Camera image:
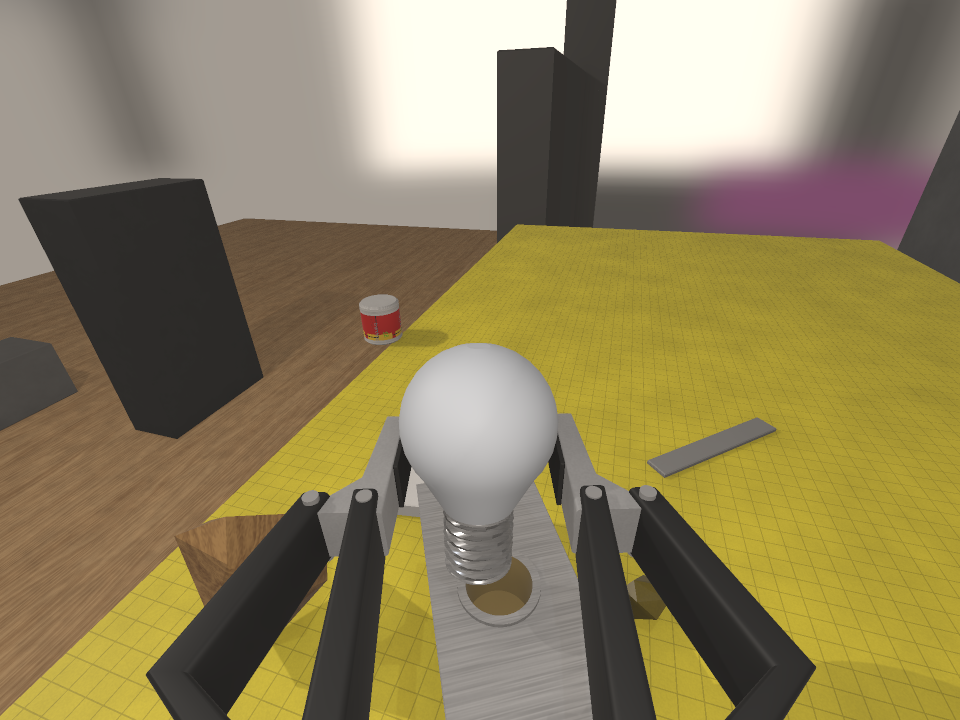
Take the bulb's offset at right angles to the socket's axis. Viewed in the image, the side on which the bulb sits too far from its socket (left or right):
Left
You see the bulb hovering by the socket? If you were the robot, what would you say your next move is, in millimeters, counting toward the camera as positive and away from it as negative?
-5 mm
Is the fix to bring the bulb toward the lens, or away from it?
Away from the lens, 5 mm.
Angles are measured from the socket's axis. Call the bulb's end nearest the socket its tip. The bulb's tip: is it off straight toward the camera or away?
Toward, by 12°.
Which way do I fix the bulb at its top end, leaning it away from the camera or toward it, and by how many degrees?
Toward the camera, 12°
